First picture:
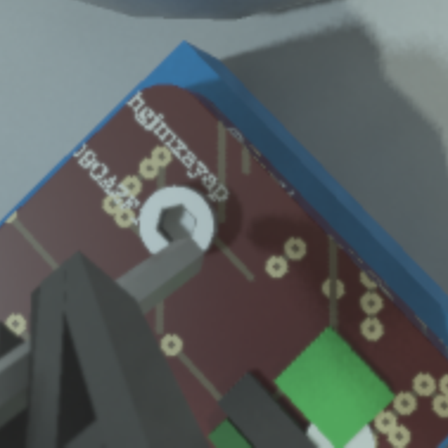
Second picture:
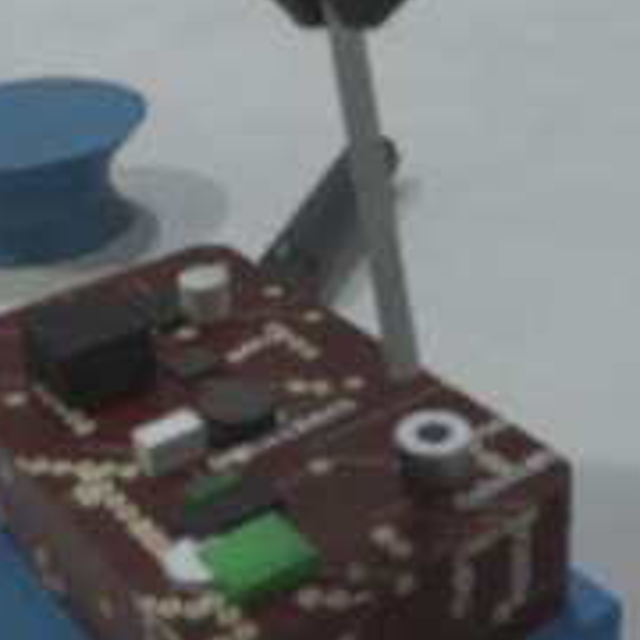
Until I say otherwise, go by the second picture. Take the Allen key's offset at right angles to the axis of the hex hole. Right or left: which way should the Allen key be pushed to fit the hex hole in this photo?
It should be pushed to the right.
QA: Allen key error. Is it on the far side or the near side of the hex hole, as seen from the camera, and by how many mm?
Near side, 1.6 mm
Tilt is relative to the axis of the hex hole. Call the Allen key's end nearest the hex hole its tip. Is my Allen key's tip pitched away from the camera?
No.
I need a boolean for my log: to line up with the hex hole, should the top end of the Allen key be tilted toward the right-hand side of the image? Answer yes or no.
yes
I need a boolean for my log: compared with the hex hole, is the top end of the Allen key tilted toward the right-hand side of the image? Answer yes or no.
no
